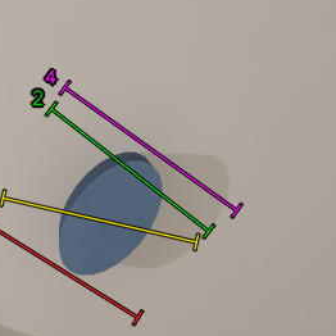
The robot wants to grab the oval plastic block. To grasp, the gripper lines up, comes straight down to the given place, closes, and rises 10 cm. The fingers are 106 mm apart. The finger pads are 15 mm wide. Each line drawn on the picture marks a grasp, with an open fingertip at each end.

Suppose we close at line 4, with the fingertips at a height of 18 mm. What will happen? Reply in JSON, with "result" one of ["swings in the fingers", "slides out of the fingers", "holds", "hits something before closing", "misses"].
{"result": "slides out of the fingers"}
